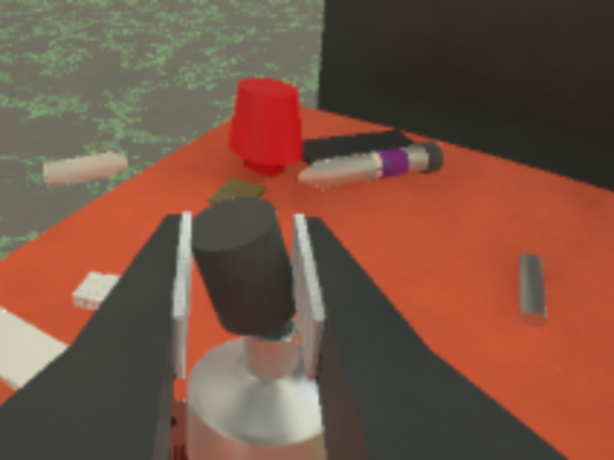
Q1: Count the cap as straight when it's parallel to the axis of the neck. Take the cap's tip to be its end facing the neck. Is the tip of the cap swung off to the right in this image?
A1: Yes.

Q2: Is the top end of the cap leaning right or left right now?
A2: Left

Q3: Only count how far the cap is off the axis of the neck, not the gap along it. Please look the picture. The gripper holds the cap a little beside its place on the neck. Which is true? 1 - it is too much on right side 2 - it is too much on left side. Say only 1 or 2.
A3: 2

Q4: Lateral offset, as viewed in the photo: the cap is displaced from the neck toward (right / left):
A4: Left

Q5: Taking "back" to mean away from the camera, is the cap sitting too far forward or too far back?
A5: too far forward

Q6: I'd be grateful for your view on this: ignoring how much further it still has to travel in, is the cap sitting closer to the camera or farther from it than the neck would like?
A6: closer

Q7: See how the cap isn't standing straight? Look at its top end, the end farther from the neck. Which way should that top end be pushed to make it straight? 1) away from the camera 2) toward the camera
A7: 1
